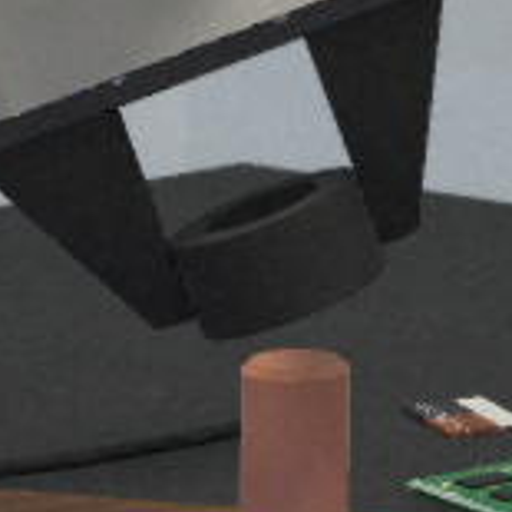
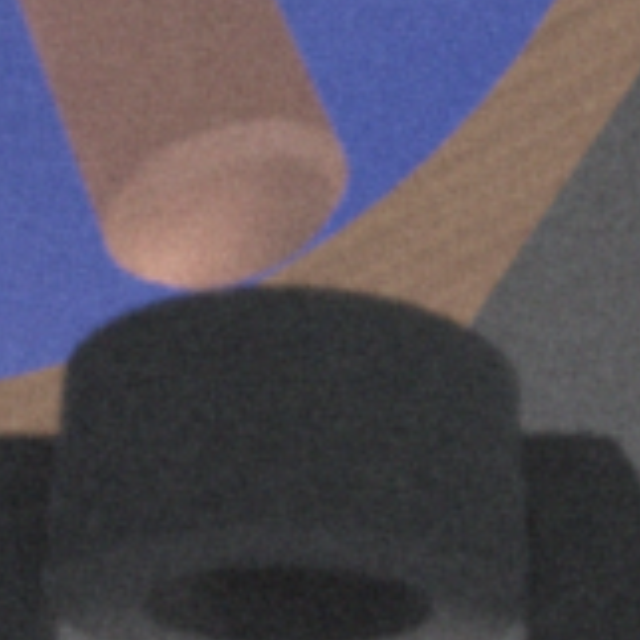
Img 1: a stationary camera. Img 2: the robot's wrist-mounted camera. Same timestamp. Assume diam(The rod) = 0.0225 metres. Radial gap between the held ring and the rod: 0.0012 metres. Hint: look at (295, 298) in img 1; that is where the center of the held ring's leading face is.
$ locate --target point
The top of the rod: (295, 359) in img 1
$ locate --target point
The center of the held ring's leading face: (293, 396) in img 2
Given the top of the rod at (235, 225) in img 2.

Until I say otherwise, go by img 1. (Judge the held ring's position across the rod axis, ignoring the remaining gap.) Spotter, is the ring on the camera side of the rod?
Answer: Yes
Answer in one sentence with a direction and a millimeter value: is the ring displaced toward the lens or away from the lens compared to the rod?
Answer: It is displaced 7 mm toward the lens.
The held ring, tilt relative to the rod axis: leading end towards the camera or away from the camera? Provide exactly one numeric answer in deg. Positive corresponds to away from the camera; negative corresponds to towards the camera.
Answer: 1.0
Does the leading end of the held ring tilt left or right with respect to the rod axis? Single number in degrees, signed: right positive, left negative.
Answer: 20.6
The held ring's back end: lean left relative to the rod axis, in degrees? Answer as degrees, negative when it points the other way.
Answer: 20.6
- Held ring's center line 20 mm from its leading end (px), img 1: (261, 207)
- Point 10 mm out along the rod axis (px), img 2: (272, 318)
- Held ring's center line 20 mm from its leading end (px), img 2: (287, 609)
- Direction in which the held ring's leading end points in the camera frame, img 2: [0.00, -0.94, 0.35]
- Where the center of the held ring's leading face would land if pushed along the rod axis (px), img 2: (242, 269)
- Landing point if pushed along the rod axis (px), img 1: (295, 367)
